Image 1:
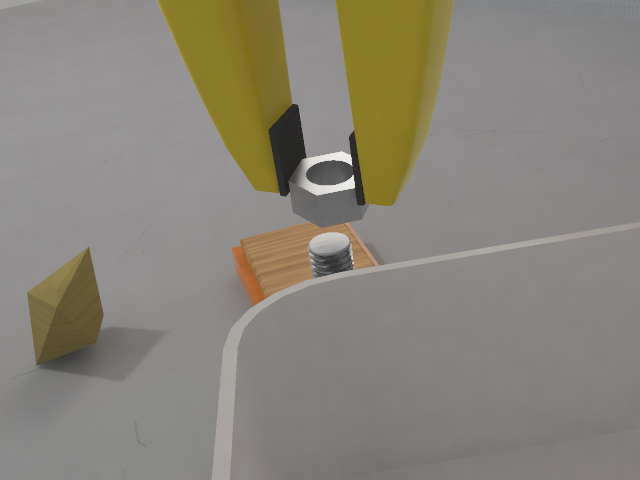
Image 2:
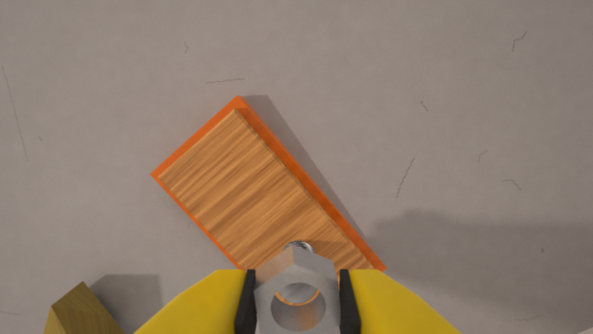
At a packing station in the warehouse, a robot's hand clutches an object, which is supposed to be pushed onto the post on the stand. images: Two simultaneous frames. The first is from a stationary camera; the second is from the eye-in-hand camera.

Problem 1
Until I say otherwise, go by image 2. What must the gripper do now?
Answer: Swing the object's tail end 4° left and 4° to the near side, pivoting on its leading end. Move the object 5 mm to the far side. Then slide it straight on.
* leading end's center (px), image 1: (333, 205)
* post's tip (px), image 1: (329, 242)
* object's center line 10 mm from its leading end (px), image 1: (330, 173)
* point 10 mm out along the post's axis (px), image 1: (324, 210)
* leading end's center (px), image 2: (296, 283)
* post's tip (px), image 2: (296, 285)
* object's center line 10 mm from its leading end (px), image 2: (298, 307)
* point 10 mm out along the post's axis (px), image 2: (295, 303)
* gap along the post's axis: 9 mm
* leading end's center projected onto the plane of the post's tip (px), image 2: (297, 268)
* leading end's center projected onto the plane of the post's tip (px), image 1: (337, 233)
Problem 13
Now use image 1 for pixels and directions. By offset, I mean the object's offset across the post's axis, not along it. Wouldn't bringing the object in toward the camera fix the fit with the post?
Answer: Yes
